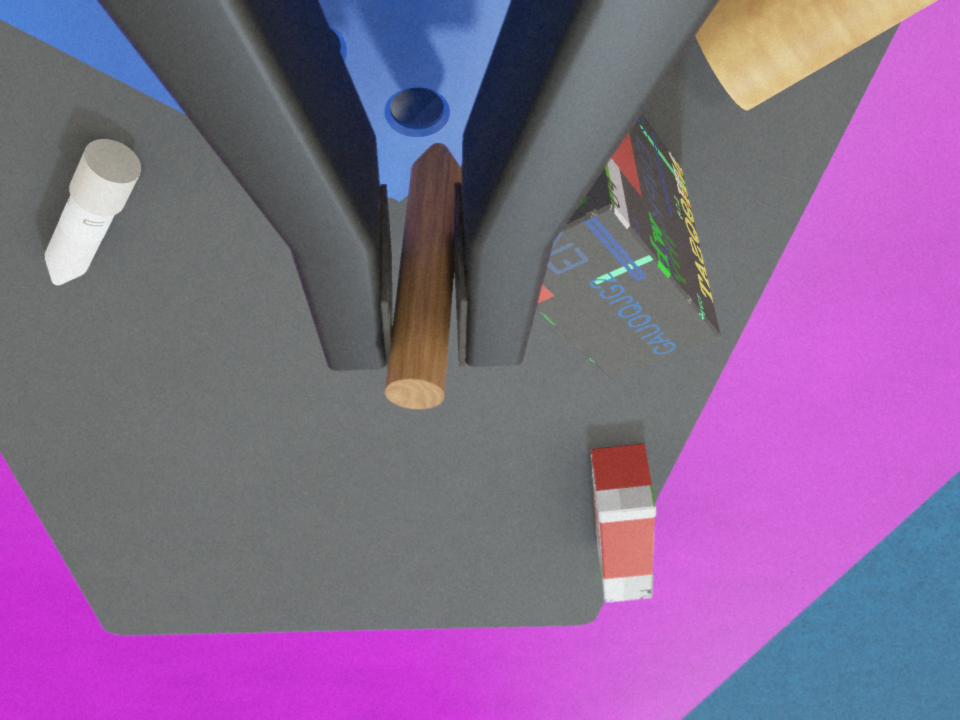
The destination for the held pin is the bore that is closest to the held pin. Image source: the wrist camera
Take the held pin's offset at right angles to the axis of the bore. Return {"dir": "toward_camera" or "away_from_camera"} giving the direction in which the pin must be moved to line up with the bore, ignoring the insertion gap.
{"dir": "toward_camera"}
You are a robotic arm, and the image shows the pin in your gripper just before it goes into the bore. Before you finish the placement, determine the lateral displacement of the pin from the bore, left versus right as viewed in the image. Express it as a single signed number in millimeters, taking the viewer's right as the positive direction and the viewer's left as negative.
+3.4 mm
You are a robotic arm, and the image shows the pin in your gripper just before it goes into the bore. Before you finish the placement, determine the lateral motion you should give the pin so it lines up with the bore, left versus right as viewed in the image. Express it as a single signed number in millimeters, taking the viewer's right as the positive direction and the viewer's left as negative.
-3.4 mm
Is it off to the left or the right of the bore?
right
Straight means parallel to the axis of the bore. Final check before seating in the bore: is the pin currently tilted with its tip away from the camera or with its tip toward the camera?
It is tilted with its tip 3° toward the camera.
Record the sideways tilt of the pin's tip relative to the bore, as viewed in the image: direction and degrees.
Right, 6°
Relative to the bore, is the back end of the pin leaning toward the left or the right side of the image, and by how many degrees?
Toward the left side, 6 degrees
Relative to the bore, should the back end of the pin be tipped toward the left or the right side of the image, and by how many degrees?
Toward the right side, 6 degrees
